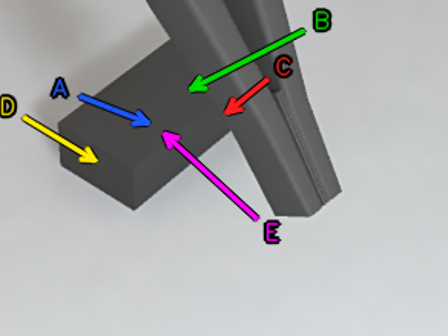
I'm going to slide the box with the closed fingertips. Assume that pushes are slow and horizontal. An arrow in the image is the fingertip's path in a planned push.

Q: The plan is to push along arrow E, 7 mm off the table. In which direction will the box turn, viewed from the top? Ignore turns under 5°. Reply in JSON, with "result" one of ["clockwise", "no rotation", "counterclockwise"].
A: {"result": "no rotation"}
